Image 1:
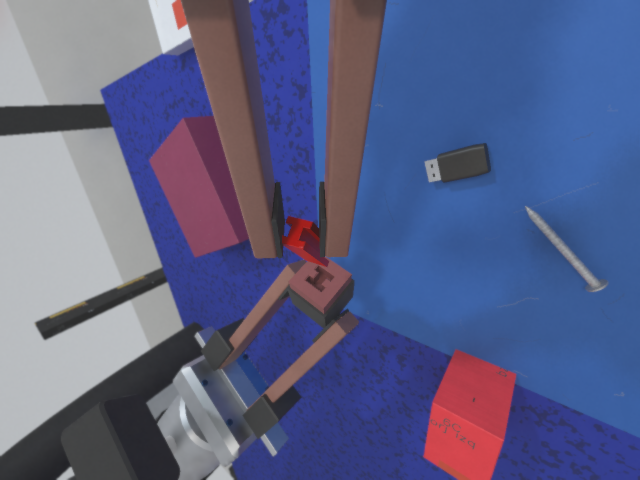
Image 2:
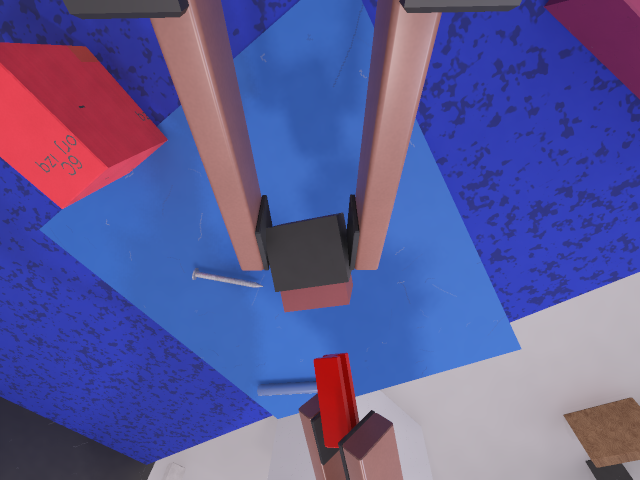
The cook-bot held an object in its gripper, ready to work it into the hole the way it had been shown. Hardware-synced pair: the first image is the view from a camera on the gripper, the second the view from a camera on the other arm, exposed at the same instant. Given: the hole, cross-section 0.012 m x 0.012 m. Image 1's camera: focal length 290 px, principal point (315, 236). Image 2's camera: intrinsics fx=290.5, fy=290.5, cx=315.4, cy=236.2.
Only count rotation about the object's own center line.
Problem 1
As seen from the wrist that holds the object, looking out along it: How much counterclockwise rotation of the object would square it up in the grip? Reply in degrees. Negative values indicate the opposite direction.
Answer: 22

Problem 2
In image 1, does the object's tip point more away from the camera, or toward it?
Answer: Away

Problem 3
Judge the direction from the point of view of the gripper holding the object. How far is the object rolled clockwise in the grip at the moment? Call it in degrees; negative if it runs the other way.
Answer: 22
